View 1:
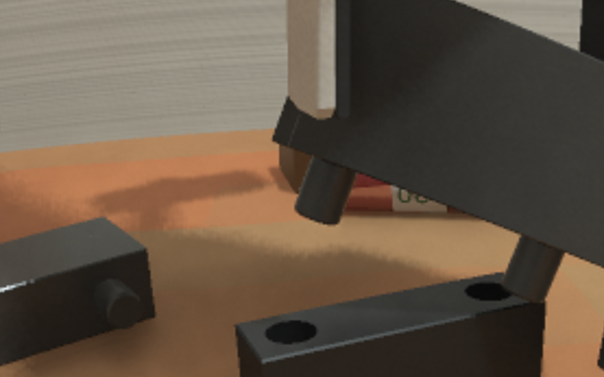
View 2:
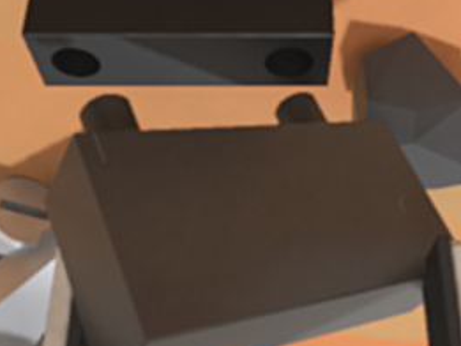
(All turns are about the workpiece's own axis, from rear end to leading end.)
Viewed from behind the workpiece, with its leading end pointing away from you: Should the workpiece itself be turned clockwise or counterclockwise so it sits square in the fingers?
counterclockwise
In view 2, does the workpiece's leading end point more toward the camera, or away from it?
away
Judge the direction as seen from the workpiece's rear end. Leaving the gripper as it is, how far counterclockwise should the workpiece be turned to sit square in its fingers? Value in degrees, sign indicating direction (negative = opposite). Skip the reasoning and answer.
+29
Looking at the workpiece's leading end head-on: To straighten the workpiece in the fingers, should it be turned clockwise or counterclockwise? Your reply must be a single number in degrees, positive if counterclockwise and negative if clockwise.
-29
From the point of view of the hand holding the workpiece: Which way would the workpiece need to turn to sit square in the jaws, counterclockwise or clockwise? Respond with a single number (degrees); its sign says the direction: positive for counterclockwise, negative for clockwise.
+29
